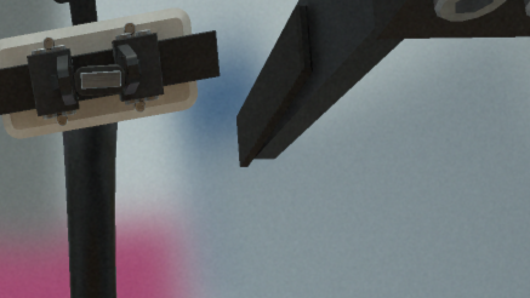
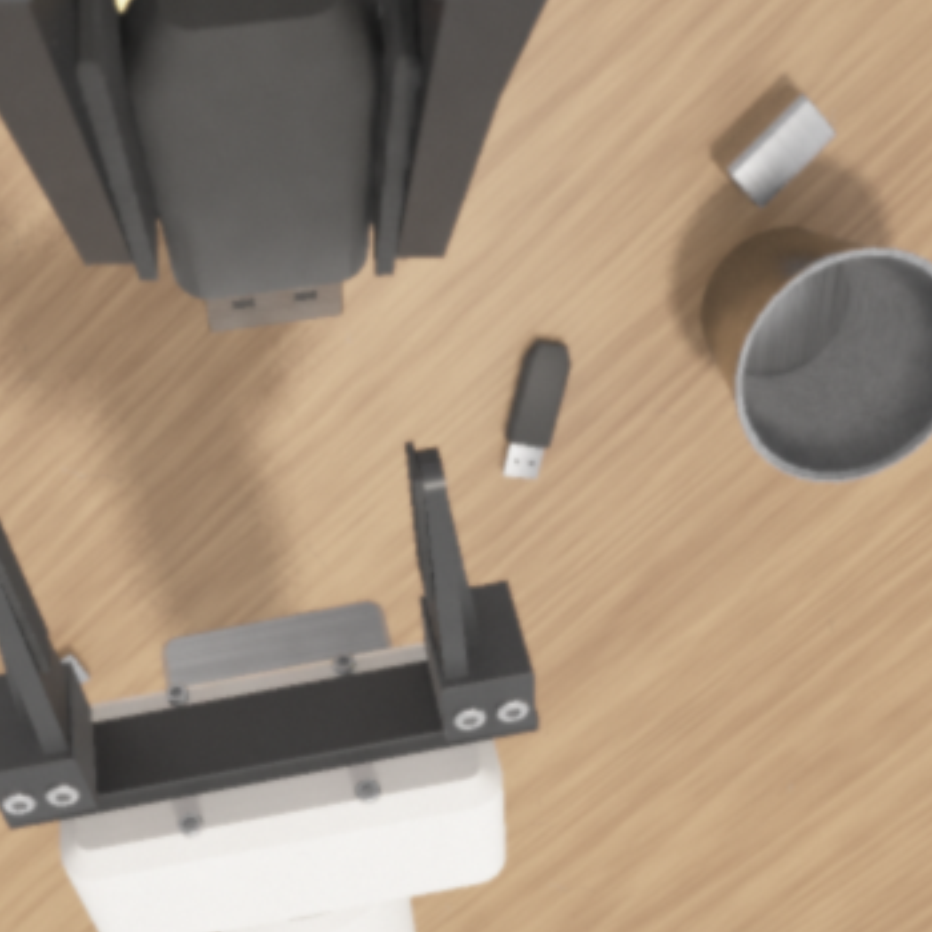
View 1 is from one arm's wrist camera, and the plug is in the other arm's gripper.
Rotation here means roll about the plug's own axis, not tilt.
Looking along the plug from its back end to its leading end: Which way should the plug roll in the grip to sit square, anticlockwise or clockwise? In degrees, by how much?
clockwise, 6°

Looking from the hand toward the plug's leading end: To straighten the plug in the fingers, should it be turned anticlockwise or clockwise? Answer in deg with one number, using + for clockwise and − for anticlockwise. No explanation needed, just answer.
+6

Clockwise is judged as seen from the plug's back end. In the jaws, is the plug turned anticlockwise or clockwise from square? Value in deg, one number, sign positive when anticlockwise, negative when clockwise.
+6

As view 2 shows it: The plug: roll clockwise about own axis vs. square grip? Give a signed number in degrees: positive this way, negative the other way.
-6
